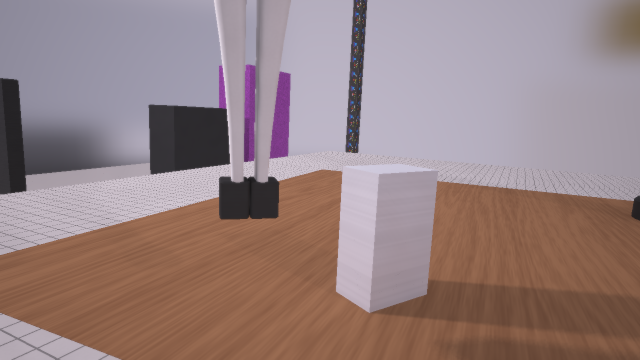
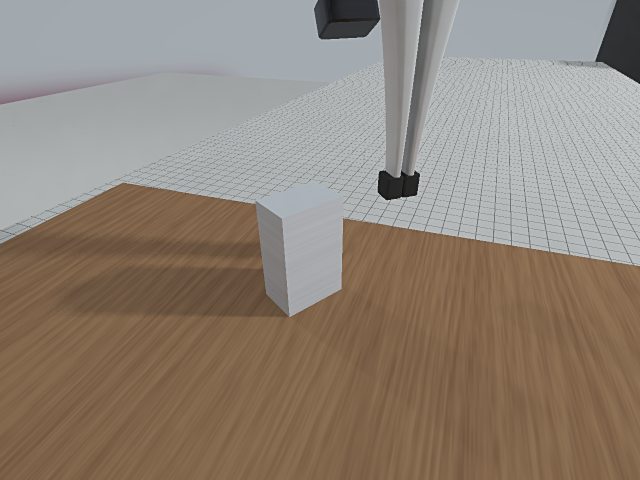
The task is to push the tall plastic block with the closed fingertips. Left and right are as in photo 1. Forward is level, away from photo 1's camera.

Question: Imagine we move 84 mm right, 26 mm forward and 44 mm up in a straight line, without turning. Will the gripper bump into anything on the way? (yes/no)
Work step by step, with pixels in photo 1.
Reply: Path of the gripper's tip: (248, 214) to (454, 110)
Height above the table: 45 mm to 90 mm
Nothing is in the way.
Answer: no
